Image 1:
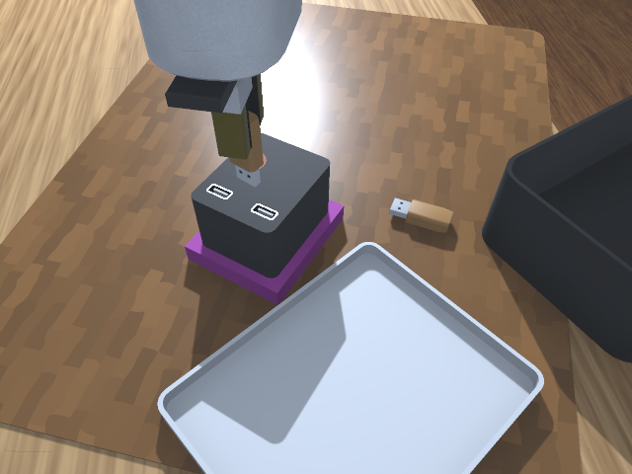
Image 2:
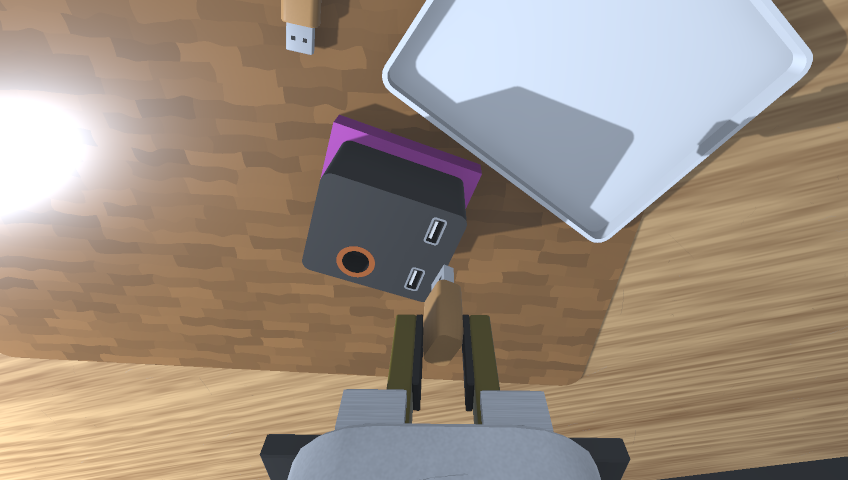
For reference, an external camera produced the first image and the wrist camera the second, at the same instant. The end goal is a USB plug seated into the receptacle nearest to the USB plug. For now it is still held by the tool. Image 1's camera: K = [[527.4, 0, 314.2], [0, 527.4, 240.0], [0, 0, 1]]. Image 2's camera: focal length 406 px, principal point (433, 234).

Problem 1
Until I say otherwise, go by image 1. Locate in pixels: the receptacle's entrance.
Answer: (264, 211)
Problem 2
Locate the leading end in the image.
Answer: (248, 179)
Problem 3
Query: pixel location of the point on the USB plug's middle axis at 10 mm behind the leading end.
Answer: (247, 165)
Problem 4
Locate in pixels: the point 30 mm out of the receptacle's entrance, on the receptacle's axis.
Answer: (260, 170)
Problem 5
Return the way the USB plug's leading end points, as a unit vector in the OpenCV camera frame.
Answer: [-0.01, 0.63, 0.77]
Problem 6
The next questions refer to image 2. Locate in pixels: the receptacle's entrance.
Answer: (435, 231)
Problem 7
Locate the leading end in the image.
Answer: (442, 276)
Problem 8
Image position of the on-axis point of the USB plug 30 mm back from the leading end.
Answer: (442, 329)
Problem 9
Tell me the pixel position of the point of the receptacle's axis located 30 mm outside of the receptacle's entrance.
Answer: (433, 271)
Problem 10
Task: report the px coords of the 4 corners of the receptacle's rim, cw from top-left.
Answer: (434, 218), (445, 222), (435, 243), (425, 240)
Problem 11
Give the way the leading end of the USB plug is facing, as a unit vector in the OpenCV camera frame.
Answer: [0.01, -0.54, 0.84]
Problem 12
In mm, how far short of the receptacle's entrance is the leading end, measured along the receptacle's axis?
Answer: 26.0 mm
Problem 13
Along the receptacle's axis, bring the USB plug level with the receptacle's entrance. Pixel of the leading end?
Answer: (442, 241)
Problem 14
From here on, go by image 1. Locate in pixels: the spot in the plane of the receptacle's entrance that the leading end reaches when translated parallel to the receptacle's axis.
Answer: (253, 215)
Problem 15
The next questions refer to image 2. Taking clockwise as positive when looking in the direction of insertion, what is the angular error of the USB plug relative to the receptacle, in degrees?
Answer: 6°
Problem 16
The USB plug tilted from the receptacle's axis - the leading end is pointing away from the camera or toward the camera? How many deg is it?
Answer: 0°
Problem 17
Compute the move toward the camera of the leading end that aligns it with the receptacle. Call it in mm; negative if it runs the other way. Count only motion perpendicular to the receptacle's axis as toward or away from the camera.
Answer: 5.4
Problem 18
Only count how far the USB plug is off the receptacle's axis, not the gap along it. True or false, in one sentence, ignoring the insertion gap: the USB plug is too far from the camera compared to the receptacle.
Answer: True, it is too far from the camera.
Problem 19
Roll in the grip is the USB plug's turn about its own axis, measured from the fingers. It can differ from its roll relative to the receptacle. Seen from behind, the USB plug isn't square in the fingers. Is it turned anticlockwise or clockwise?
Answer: clockwise
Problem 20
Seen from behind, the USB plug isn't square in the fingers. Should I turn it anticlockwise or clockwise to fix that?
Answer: anticlockwise
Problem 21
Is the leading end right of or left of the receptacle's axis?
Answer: Right
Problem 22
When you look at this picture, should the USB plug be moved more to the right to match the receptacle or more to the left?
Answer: left
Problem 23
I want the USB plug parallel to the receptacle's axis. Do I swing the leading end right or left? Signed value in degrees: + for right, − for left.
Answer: 1
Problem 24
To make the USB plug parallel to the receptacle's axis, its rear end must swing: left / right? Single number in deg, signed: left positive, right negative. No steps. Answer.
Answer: 1
